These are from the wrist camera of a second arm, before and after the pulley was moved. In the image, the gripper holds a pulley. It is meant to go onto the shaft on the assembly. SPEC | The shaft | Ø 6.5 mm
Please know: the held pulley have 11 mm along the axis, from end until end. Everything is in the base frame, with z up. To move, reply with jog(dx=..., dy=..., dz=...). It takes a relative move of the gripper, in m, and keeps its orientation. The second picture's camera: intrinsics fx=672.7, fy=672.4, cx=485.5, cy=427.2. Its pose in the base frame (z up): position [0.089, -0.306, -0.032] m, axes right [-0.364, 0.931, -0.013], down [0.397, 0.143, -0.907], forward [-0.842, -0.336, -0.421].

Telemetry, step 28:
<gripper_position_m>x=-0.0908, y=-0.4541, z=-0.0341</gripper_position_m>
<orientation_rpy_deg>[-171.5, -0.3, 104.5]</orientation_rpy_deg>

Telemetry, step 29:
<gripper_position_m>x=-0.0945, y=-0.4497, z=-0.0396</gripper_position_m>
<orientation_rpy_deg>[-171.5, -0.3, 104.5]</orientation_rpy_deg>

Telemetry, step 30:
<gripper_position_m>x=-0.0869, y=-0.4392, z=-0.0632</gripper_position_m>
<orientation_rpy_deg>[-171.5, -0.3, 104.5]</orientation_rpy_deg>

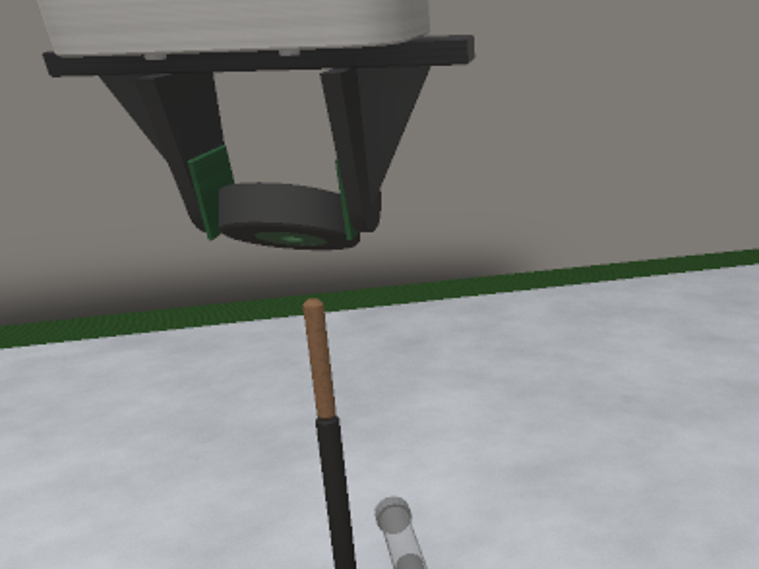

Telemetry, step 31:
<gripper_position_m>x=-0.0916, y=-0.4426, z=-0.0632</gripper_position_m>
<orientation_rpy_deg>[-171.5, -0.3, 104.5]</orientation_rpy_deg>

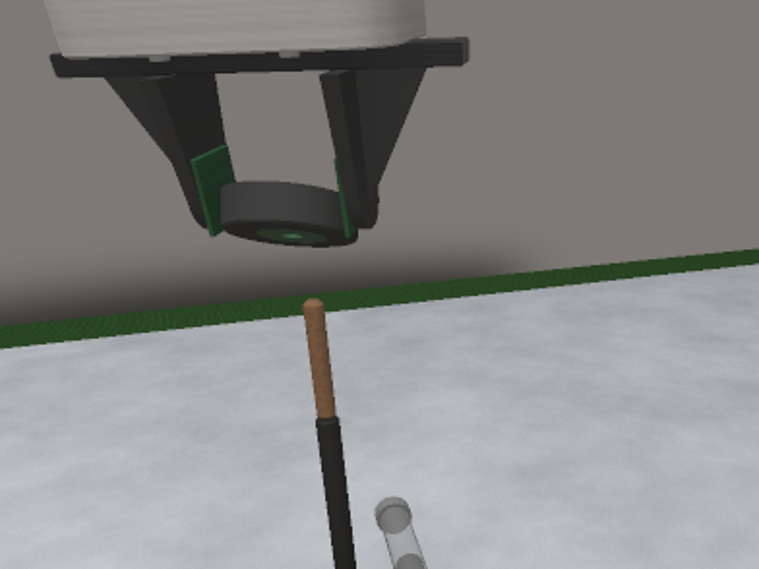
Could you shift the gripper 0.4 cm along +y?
jog(dx=0.0000, dy=0.0040, dz=0.0000)
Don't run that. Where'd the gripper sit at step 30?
x=-0.0869, y=-0.4392, z=-0.0632
